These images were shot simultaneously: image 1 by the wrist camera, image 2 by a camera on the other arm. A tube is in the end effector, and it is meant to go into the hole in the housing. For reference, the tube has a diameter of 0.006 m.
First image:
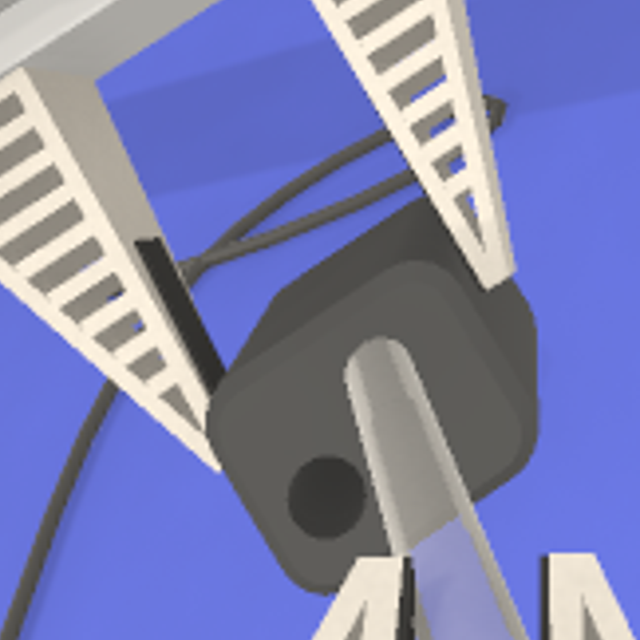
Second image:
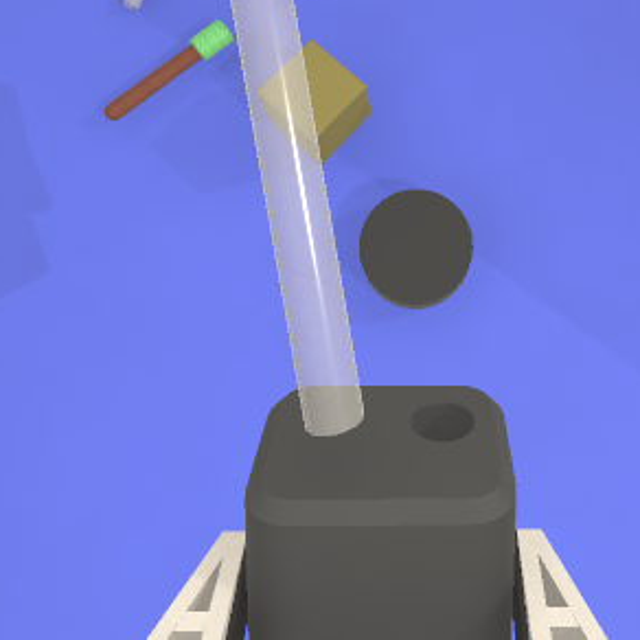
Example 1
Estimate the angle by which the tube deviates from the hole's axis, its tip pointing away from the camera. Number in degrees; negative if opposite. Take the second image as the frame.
-7

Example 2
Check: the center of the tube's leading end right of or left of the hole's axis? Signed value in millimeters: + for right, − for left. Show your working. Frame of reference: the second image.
Tip at [334, 420], hole at [442, 420]
Gap along the axis ≈ 5.4 mm
Pushed straight in, it lands at [335, 468]
Its miss has a component of 106.9 px left
Scale that way ≈ 9.27 px/mm
Offset = 106.9 / 9.27 = 11.5 mm
Answer: -11.5

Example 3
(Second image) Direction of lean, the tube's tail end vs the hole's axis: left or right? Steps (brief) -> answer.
Tip at [334, 420]
30 mm back along its center line: [285, 132]
If it were straight, that would be at [332, 135]
The difference has a component of 51.7 px left
At about 10.26 px/mm, that's 51.7 / 10.26 = 5.0 mm
Its tail end leans asin(5.0 / 30) = 10° that way, so its tip points right
Answer: left

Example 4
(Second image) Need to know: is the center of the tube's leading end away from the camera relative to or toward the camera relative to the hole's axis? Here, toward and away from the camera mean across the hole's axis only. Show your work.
The second image: tip at [334, 420], hole at [442, 420]
The first image: tip at [379, 372], hole at [327, 497]
Let g be the gap along the axis, d the offset away from the second image's camera, and s the offset to the right in the second image
s ≈ -11.5 mm
In the second image it looks -0.1 mm out along the axis: 0.83 g + 0.55 d + 0.04 s = -0.1
In the first image it looks 0.9 mm across the axis (right is positive): 0.8 d - 0.6 s = 0.9
Solving: g = 5.4 mm, d = -7.5 mm
Answer: toward
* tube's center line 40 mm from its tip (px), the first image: [446, 568]
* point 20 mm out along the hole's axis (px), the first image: [293, 599]
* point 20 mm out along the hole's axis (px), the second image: [445, 253]
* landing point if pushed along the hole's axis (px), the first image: [384, 353]
